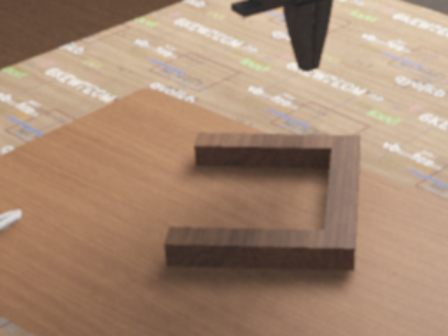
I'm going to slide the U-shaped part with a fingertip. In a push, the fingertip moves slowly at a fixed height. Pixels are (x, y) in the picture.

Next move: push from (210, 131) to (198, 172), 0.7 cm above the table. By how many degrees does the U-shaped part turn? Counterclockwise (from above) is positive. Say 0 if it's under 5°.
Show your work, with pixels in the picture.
In the picture, it goes mostly down.
The center of mass is at (292, 196).
The push's line passes left of the center of mass.
Pushing down, left of the center of mass, turns it counterclockwise.
Answer: 18
